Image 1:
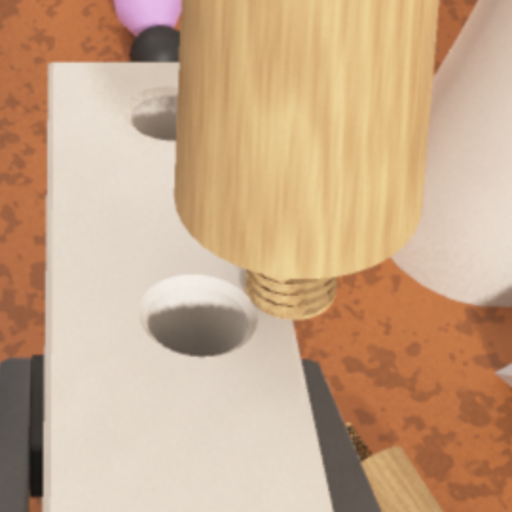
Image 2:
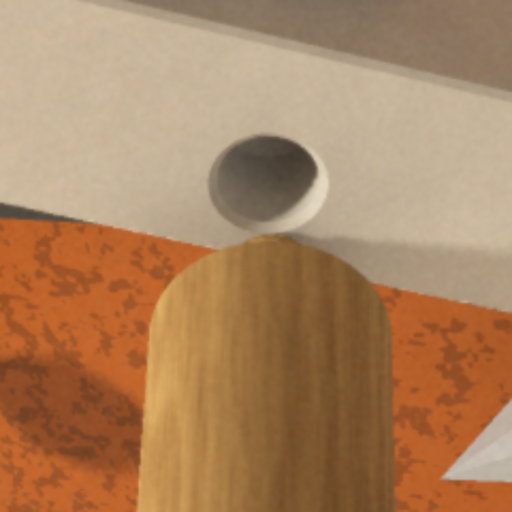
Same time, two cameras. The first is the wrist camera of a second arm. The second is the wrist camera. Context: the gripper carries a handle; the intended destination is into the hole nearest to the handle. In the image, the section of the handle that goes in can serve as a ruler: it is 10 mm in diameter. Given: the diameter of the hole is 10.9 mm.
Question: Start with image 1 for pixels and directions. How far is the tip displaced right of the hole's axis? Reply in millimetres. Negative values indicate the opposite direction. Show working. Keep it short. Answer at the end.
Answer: Tip at (290, 290), hole at (197, 314)
Gap along the axis ≈ 0.5 mm
Pushed straight in, it lands at (289, 293)
Its miss has a component of 89.0 px right
Scale that way ≈ 9.34 px/mm
Offset = 89.0 / 9.34 = 9.5 mm
Answer: 9.5
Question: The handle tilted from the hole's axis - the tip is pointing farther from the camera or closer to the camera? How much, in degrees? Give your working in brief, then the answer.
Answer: If it were straight, the handle would be seen about 48° from end-on
It's seen about 46° from end-on
Its back end leans 48 - 46 = 2° closer to the camera, so its tip points farther from the camera
Answer: Farther, 2°
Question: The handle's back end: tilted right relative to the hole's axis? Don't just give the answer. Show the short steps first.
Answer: Tip at (290, 290)
30 mm back along its center line: (304, 61)
If it were straight, that would be at (324, 57)
The difference has a component of 19.9 px left
At about 10.66 px/mm, that's 19.9 / 10.66 = 1.9 mm
Its back end leans asin(1.9 / 30) = 4° that way, so its tip points right
Answer: No
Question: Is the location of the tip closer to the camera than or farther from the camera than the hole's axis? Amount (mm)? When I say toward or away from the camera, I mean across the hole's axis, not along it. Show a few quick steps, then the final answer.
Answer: Image 1: tip at (290, 290), hole at (197, 314)
Image 2: tip at (271, 269), hole at (267, 185)
Let g be the gap along the axis, d the offset away from image 1's camera, and s the offset to the right in image 1
s ≈ 9.5 mm
In image 1 it looks 3.7 mm out along the axis: 0.73 g + 0.68 d - 0.03 s = 3.7
In image 2 it looks 0.6 mm across the axis (right is positive): 0.9 d - 0.44 s = 0.6
Solving: g = 0.5 mm, d = 5.3 mm
Answer: Farther, 5.3 mm
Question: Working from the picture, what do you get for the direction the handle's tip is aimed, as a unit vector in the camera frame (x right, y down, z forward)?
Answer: [0.07, 0.80, 0.60]
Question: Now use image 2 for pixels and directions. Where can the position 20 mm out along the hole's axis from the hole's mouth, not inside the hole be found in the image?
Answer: (265, 306)
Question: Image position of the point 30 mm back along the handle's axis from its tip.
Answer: (267, 449)
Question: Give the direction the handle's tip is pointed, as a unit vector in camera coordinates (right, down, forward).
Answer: [0.07, -0.66, 0.75]
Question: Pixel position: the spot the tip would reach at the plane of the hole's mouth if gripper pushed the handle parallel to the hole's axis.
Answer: (271, 266)
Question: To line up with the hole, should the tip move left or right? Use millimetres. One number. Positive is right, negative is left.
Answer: -0.6
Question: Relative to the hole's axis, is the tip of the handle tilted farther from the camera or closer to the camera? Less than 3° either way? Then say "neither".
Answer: Farther
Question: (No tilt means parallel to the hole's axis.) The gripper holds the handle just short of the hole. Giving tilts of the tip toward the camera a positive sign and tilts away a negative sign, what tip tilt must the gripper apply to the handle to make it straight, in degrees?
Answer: +4°
